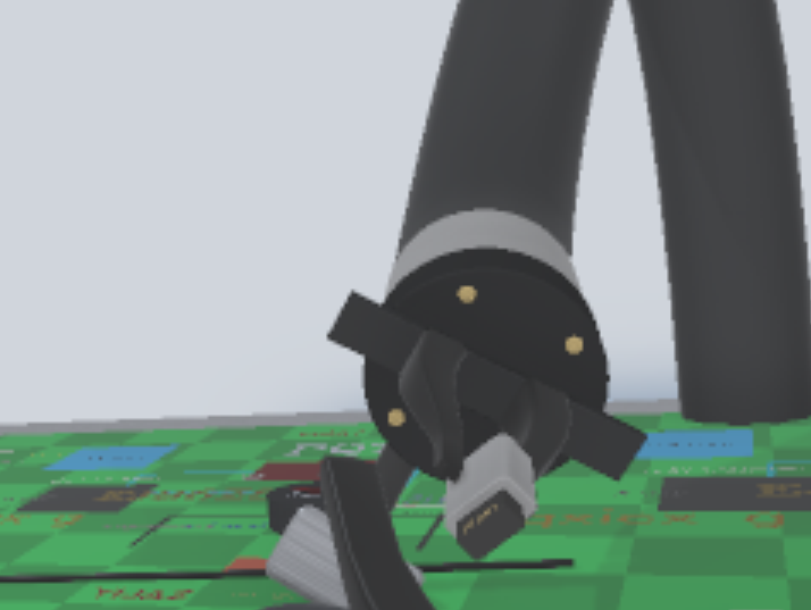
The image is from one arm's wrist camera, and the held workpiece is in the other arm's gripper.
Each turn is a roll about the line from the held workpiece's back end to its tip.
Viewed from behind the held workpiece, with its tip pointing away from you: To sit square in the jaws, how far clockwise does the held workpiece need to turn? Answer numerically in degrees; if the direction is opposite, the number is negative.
20
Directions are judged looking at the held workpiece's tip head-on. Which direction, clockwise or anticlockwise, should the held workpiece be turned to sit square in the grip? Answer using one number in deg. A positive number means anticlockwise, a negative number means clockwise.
20
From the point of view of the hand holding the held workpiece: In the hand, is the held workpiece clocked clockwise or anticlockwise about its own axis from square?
Anticlockwise
